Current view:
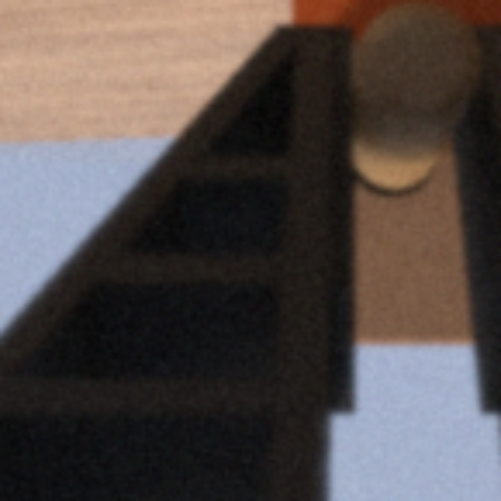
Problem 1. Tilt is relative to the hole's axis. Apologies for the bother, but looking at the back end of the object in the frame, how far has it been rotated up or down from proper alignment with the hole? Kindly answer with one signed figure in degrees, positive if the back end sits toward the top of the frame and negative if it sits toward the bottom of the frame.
+3°
